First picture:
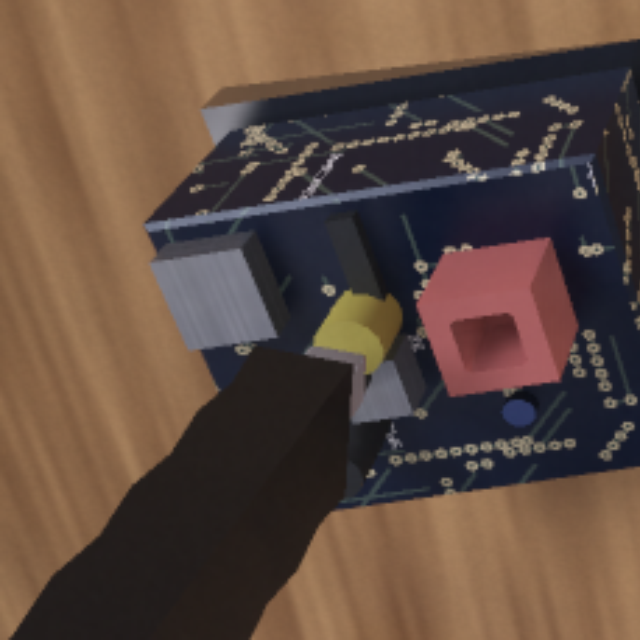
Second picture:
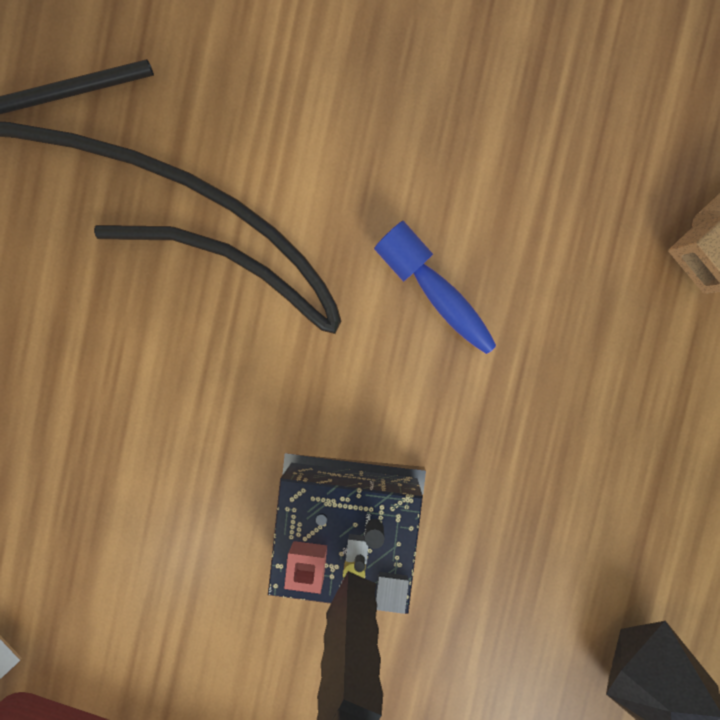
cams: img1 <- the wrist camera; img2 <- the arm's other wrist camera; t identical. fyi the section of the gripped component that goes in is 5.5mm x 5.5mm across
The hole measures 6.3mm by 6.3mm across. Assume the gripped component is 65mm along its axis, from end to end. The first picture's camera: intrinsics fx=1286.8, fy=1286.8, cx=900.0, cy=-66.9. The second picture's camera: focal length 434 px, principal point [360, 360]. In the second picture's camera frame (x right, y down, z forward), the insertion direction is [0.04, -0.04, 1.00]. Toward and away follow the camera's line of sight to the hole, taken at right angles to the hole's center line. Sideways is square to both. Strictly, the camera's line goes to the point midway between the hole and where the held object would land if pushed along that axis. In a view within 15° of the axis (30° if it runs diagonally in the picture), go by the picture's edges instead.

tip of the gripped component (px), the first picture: [337, 373]
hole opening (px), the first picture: [489, 343]
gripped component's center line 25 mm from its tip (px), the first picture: [187, 573]
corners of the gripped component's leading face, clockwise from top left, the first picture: [310, 343], [367, 354], [364, 402], [308, 391]
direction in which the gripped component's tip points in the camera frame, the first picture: [0.05, -0.29, 0.95]
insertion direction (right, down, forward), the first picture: [-0.02, -0.36, 0.93]
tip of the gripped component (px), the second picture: [351, 582]
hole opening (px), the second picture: [304, 573]
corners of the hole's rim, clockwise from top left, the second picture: [295, 562], [315, 564], [313, 584], [293, 582]
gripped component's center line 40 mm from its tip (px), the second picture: [348, 702]
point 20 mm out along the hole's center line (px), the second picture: [291, 614]
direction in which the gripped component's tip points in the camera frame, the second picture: [-0.01, -0.12, 0.99]
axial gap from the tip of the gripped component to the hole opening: 1.3 mm
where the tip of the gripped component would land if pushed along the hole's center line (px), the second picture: [351, 580]
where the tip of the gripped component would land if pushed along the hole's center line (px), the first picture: [343, 364]
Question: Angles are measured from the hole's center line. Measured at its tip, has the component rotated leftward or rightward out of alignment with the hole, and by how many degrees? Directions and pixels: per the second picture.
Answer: Leftward, 3°
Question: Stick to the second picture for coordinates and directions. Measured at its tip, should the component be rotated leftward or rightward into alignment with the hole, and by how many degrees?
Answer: Rightward, 3°
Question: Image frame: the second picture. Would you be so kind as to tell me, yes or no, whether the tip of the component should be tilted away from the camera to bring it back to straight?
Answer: Yes
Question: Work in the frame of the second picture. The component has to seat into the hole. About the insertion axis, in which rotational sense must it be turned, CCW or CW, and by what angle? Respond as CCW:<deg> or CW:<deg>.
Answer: CCW:20
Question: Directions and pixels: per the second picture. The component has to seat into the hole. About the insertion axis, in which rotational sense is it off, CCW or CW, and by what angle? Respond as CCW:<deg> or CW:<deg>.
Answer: CW:20
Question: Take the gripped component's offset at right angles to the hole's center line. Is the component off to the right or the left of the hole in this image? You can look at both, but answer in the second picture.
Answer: The right
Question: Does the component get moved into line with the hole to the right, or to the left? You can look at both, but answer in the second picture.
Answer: left
